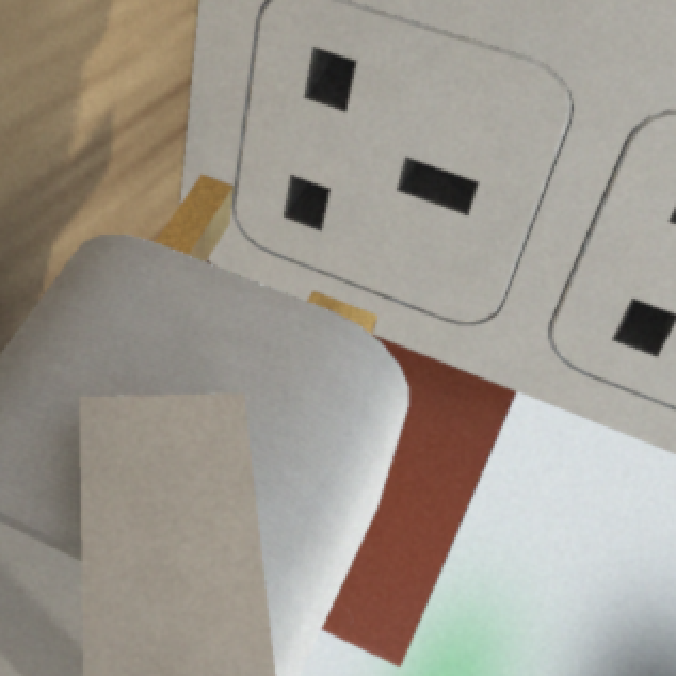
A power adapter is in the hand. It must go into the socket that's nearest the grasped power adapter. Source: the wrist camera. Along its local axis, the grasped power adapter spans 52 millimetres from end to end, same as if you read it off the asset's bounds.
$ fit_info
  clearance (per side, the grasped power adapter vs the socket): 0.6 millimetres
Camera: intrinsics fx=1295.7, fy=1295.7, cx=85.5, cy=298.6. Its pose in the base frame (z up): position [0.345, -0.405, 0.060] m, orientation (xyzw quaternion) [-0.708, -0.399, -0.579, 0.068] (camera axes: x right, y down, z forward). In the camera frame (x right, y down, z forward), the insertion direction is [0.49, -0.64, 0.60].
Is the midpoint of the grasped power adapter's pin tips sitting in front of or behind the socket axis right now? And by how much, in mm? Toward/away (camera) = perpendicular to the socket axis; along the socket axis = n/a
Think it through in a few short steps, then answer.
Tip at (284, 287), socket at (383, 167)
Gap along the axis ≈ 30.7 mm
Pushed straight in, it lands at (376, 141)
Its miss has a component of 18.7 px toward the viewer
Scale that way ≈ 5.78 px/mm
Offset = 18.7 / 5.78 = 3.2 mm
Answer: 3.2 mm in front

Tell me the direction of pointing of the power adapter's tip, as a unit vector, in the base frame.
[-0.01, 1.00, -0.01]

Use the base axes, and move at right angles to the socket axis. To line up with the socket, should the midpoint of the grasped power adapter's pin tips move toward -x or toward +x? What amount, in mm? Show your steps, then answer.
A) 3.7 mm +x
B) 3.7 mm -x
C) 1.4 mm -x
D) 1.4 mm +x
Move to the right ≈ 2.6 mm, along [0.24, -0.01, 0.97]
Move away from the viewer ≈ 3.2 mm, along [0.97, -0.05, -0.24]
x: 2.6 × 0.24 + 3.2 × 0.97 = 3.7 mm
Answer: A

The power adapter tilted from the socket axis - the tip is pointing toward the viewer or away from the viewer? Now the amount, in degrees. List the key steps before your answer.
If it were straight, the power adapter would be seen about 48° from end-on
It's seen about 52° from end-on
Its back end leans 52 - 48 = 4° away from the viewer, so its tip points toward the viewer
Answer: 4 degrees toward

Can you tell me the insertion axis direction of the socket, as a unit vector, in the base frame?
[0.05, 1.00, 0.00]
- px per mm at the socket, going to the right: 7.5
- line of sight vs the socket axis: 41 degrees
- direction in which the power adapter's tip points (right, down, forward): [0.48, -0.68, 0.55]
